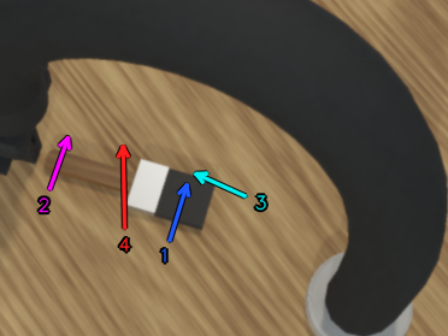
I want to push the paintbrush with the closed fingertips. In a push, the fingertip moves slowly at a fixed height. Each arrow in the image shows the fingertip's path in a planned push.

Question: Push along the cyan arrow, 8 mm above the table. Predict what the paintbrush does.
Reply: It slides, and turns counterclockwise by about 5° (seen from above).

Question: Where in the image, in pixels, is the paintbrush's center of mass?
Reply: [140, 186]

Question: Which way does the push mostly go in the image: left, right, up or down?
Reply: left

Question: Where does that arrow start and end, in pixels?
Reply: From [245, 196] to [195, 173]
